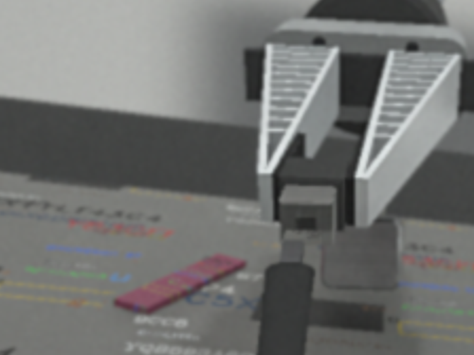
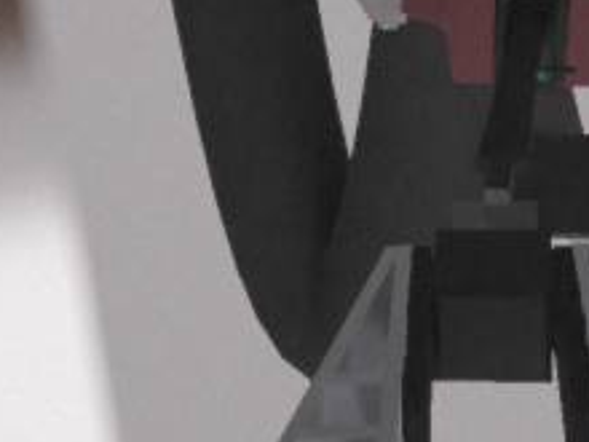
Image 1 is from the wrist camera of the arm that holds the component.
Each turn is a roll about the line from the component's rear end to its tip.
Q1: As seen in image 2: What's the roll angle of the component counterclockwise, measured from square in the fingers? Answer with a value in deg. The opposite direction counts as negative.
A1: 5.1
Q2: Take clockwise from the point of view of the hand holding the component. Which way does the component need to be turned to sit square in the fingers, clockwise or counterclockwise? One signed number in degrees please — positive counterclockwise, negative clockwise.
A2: 5.1
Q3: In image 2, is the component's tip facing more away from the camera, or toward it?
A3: toward
